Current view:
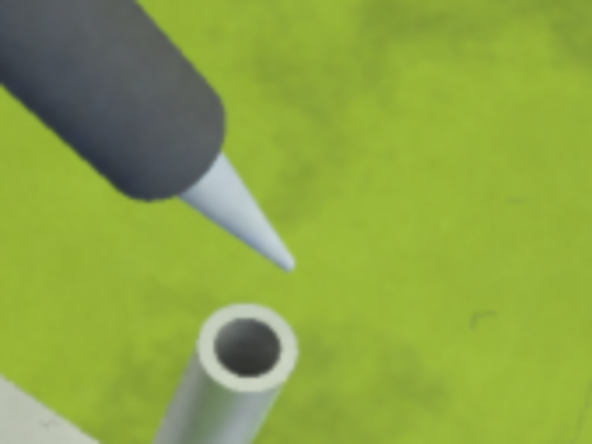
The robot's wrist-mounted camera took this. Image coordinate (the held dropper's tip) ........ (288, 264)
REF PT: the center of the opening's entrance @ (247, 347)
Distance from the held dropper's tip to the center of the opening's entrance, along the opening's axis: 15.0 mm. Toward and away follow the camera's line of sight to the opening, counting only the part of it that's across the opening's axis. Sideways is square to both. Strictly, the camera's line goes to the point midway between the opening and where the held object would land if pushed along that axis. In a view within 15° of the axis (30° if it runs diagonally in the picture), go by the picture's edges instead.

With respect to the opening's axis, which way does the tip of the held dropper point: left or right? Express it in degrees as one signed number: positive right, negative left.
24
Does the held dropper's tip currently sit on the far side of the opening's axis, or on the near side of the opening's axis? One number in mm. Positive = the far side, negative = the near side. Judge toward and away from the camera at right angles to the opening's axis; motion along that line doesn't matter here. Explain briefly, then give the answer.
Tip at (288, 264), opening at (247, 347)
Gap along the axis ≈ 15.0 mm
Pushed straight in, it lands at (250, 341)
Its miss has a component of 7.2 px to the far side
Scale that way ≈ 8.92 px/mm
Offset = 7.2 / 8.92 = 0.8 mm
=> 0.8
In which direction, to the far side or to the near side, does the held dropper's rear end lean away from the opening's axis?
near side
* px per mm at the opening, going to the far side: 8.9
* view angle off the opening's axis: 30 deg
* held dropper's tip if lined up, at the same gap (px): (285, 271)
